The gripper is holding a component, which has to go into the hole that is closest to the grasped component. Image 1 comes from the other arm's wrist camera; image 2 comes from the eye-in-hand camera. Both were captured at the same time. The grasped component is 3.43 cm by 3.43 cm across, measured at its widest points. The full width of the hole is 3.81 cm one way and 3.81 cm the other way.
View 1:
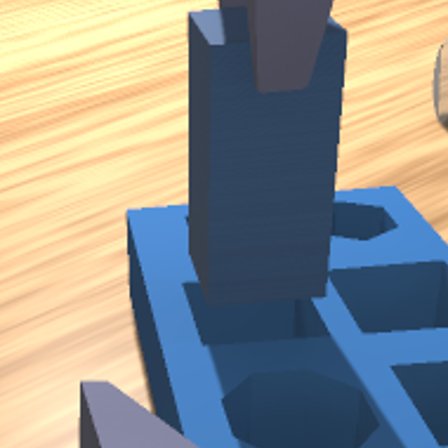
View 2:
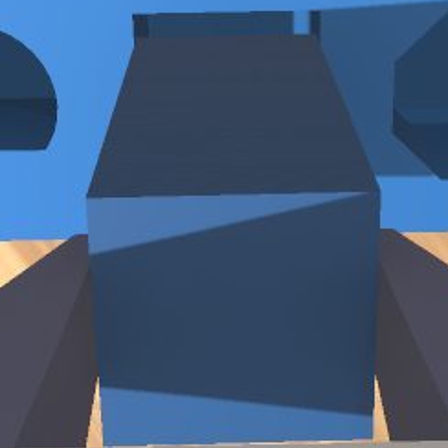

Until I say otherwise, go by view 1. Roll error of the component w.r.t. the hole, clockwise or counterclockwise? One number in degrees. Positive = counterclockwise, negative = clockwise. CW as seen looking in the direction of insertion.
0
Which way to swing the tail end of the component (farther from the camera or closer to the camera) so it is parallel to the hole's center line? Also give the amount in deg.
0°
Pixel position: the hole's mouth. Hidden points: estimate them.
(252, 307)
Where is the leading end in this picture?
(253, 273)
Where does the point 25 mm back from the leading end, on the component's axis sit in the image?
(256, 200)
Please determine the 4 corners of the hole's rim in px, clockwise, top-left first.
(181, 282), (296, 272), (331, 335), (202, 346)
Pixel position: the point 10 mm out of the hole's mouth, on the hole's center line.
(253, 280)
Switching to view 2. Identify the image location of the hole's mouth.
(228, 101)
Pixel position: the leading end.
(228, 120)
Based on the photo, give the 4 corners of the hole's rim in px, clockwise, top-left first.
(132, 13), (320, 10), (318, 183), (141, 187)
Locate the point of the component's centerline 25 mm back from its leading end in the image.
(229, 166)
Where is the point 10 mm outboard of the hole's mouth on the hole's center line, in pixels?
(228, 116)
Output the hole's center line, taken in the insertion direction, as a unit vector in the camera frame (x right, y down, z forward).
[-0.01, -0.32, 0.95]
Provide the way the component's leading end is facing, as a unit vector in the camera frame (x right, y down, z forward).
[-0.02, -0.32, 0.95]
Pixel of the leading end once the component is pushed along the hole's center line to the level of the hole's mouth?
(227, 101)
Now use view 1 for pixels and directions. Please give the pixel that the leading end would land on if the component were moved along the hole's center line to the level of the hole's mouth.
(252, 307)
